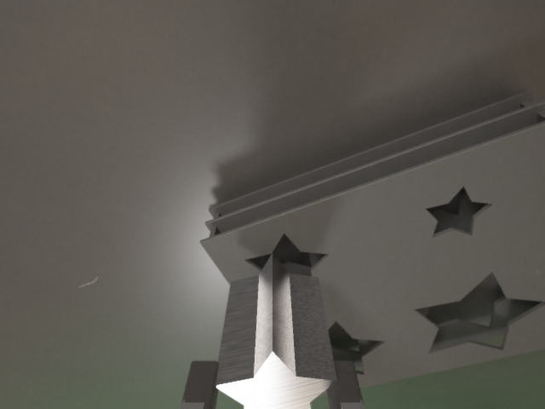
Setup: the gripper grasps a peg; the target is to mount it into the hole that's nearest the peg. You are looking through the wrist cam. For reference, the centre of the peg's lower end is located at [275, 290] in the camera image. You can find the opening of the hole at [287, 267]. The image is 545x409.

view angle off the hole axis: 44°
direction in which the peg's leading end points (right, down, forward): [0.00, -0.44, 0.90]
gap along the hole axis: 14.0 mm
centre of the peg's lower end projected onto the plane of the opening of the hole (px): [275, 270]
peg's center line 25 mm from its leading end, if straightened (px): [275, 334]
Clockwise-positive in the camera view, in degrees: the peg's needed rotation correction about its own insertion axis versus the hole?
-2°
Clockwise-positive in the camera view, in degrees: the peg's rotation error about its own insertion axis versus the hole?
2°
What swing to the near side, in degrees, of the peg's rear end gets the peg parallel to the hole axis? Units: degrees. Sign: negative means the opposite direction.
-8
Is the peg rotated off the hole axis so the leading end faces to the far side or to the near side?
far side
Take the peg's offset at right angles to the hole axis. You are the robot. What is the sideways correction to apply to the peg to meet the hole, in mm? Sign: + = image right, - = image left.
+6.3 mm
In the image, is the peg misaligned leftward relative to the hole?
Yes
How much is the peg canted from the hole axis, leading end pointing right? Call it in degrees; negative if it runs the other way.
-1
